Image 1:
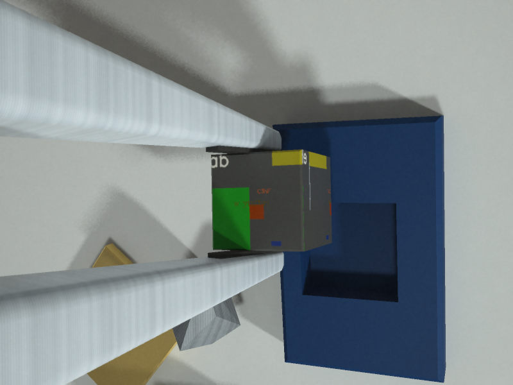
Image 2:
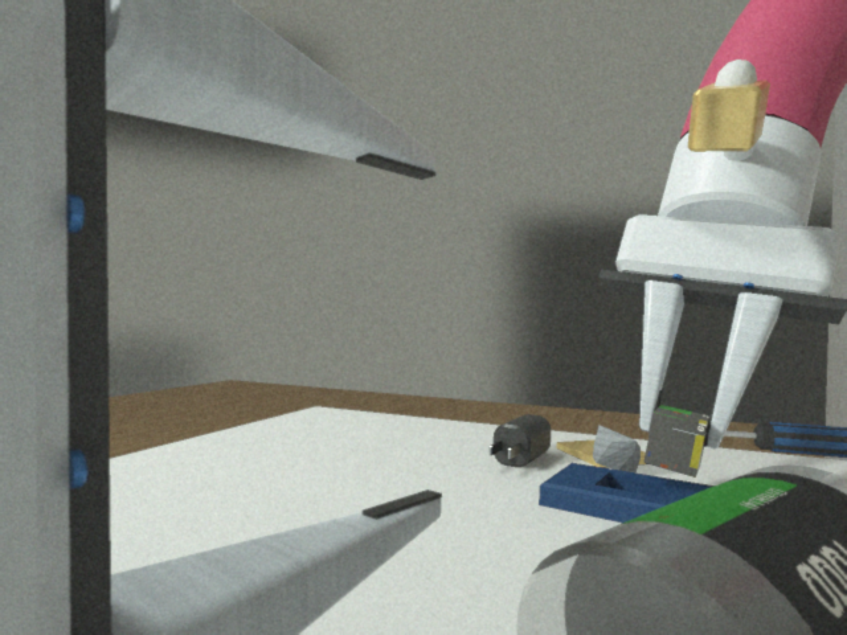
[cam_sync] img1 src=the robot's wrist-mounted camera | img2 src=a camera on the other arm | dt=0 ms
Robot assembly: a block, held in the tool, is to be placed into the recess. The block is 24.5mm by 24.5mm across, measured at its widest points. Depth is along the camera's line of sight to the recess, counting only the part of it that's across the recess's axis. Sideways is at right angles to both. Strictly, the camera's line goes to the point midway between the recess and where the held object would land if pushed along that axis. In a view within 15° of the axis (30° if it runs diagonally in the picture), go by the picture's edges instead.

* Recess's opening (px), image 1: (346, 251)
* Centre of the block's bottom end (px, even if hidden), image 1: (291, 200)
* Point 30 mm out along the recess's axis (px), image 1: (320, 280)
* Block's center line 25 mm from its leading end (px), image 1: (259, 201)
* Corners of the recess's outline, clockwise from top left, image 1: (297, 202), (396, 203), (398, 302), (302, 294)
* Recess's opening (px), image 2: (631, 483)
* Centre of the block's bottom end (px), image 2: (672, 464)
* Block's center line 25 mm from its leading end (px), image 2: (681, 418)
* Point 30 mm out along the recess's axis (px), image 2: (632, 425)
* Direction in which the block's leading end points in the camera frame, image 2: [-0.14, 0.98, 0.11]
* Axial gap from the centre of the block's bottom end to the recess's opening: 9 mm
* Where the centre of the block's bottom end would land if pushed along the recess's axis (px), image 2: (671, 482)
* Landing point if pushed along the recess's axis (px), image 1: (300, 196)
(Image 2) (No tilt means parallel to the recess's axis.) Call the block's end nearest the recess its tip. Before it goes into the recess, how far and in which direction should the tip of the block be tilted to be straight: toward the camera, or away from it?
1.6° toward the camera
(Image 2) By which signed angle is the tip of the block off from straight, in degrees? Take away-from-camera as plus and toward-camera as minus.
+1.6°
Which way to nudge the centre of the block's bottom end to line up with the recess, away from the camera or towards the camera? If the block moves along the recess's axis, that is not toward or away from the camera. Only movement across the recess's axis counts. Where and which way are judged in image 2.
Towards
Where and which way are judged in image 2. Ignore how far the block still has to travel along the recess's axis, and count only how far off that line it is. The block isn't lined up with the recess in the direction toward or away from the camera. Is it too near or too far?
Too far
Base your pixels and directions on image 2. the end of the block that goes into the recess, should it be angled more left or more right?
right
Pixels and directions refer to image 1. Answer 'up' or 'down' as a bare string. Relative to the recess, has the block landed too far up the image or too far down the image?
up
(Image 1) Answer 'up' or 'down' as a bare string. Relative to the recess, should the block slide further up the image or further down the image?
down
